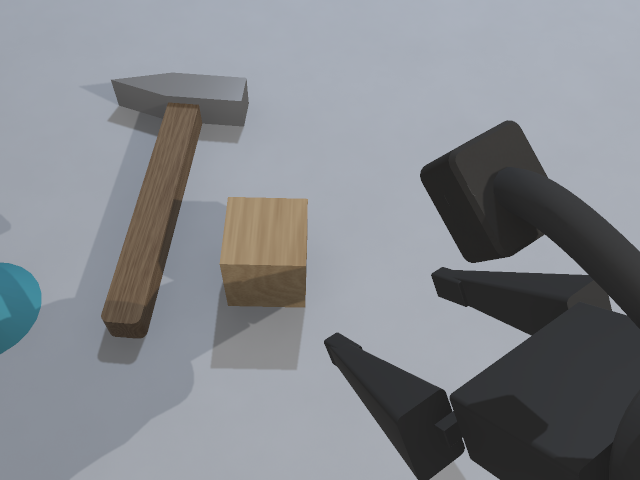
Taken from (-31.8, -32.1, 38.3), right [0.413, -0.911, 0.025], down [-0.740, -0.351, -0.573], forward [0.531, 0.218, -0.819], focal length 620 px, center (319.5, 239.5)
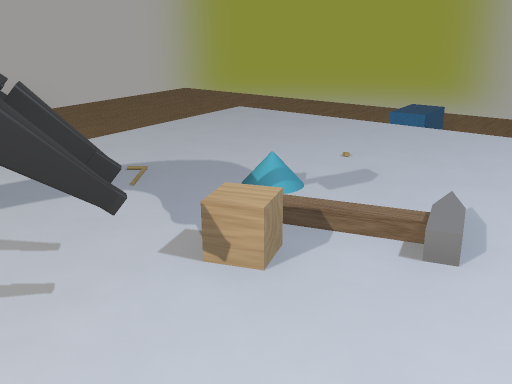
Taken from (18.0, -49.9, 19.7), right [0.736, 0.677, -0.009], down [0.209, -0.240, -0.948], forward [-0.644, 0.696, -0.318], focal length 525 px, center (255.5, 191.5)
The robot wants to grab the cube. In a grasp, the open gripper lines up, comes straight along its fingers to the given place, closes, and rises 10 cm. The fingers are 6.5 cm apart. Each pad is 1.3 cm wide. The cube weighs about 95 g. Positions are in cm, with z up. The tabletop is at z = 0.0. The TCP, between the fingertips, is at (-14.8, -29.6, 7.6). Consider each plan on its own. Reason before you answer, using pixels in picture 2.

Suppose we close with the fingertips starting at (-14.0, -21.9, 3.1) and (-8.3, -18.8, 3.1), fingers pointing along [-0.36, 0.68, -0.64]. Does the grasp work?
Open fingertips: (204, 217) and (277, 224)
Their height above the table: 3.1 cm
Way in: clear.
The fingers overlap it by 3.2 cm from their tips.
Width at the pads: 5.5 cm
Once gripped, the pads press on it head-on.
Weight: about 95 g
Center of mass: (243, 223)
The pads can hold that.
Answer: Yes.

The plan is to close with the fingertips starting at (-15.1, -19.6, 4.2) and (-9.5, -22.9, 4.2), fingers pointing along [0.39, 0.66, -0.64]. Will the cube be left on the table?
Open fingertips: (214, 197) and (232, 222)
Their height above the table: 4.2 cm
Way in: clear.
The fingers overlap it by 2.3 cm from their tips.
They meet a corner or a slope.
That's too steep for friction to hold.
Answer: Yes

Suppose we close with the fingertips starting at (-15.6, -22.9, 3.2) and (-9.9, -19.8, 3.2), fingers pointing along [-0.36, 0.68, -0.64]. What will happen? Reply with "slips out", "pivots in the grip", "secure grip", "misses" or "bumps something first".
Open fingertips: (183, 216) and (255, 223)
Their height above the table: 3.2 cm
Way in: a finger hits the cube at (259, 207).
Answer: bumps something first

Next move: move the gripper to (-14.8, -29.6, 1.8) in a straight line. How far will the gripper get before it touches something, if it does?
Path of the gripper's tip: (117, 188) to (124, 258)
Height above the table: 7.6 cm to 1.8 cm
Nothing is in the way.
Answer: All the way

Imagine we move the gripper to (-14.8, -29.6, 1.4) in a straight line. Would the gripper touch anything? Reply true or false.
Path of the gripper's tip: (117, 188) to (125, 264)
Height above the table: 7.6 cm to 1.4 cm
Nothing is in the way.
Answer: false
